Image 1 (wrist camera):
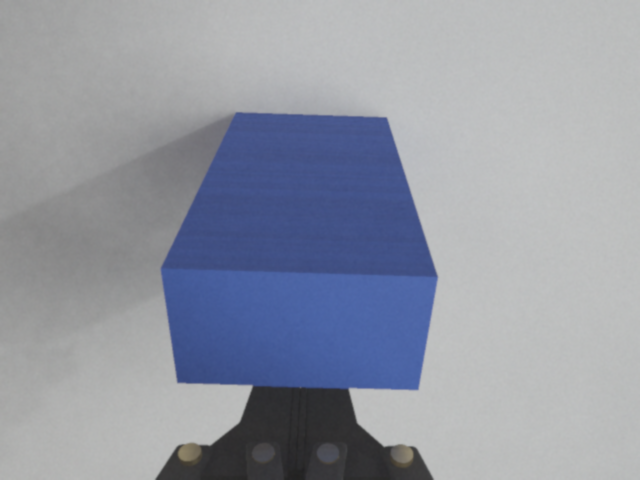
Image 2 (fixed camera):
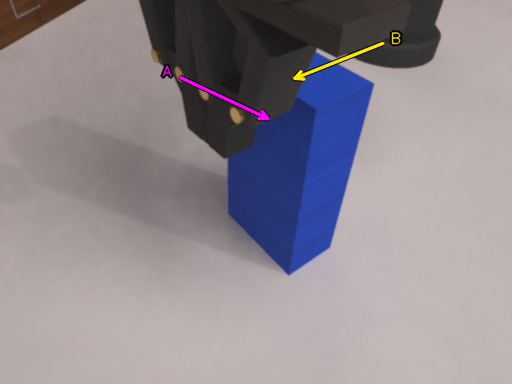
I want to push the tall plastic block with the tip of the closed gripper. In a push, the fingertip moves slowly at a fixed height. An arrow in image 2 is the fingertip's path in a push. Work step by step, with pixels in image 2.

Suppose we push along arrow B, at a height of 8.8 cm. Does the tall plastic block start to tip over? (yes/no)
Center of mass: (285, 162)
Path: (382, 43) to (294, 78)
The push is 8.8 cm up, and the edge of the base is 1.4 cm past the center of mass.
Tipping takes table friction over about 0.2, and most tables have more.
Answer: yes
